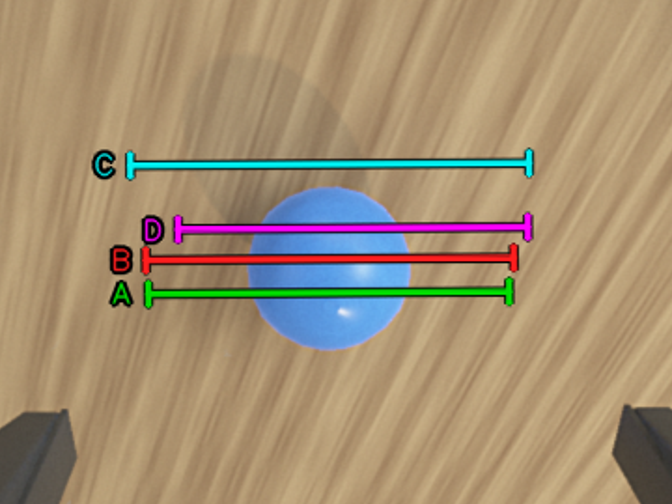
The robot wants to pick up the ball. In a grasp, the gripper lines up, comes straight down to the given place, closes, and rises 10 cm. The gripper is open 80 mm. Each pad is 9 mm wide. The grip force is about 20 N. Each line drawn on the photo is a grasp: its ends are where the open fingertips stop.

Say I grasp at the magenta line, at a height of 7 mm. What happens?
It's held firmly, and lifts cleanly.
